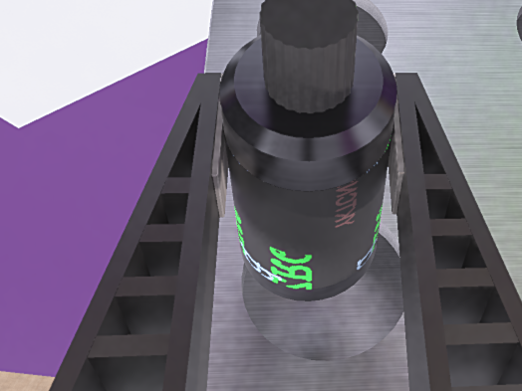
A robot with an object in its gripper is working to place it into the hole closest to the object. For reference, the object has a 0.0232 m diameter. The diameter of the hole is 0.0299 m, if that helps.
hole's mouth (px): (326, 276)
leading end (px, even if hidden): (309, 242)
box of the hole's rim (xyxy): [241, 203, 410, 360]
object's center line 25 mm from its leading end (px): (309, 160)
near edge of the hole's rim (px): (325, 360)
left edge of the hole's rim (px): (241, 276)
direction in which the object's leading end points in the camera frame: [-0.07, 0.66, 0.75]
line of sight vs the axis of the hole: 26°
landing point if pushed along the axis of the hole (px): (309, 262)
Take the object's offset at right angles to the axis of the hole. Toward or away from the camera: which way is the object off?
Away from the camera
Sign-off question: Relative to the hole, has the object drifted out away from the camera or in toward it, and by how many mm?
Out away from the camera, 2.8 mm
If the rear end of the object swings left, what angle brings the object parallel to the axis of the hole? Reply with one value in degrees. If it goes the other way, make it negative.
0
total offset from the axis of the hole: 4.2 mm
